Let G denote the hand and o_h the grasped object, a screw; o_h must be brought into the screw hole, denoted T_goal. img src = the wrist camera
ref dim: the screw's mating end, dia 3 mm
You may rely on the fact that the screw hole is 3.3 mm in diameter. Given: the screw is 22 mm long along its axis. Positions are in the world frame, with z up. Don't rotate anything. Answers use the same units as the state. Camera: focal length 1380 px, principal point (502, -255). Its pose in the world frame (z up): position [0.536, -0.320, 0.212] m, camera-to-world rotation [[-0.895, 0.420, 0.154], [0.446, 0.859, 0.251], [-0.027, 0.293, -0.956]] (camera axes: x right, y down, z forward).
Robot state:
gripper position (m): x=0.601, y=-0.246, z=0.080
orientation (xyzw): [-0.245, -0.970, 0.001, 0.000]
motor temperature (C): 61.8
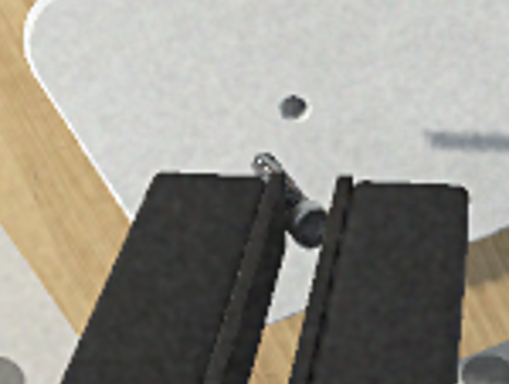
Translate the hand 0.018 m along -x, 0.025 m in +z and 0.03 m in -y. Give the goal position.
x=0.583, y=-0.276, z=0.105
